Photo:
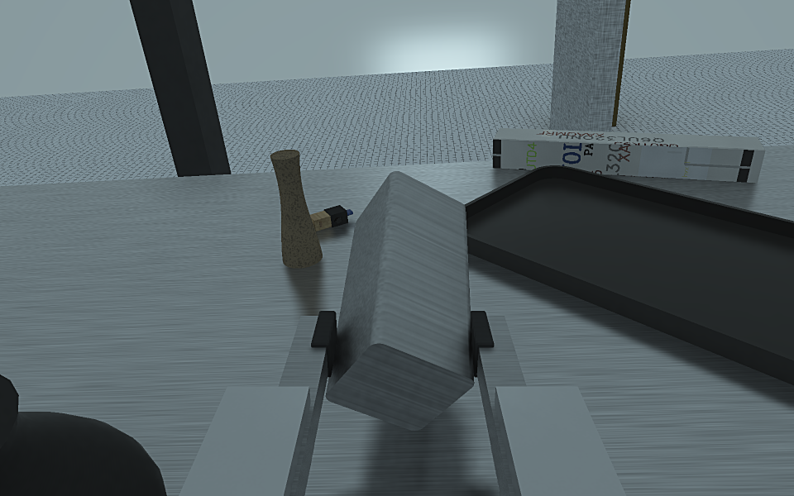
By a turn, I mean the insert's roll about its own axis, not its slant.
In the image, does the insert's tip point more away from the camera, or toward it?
away

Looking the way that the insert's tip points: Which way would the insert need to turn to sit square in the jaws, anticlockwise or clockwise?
anticlockwise

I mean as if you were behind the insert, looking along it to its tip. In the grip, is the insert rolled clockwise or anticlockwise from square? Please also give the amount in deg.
30.2 degrees clockwise

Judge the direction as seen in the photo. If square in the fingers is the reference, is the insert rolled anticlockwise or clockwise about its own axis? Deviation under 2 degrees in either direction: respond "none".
clockwise
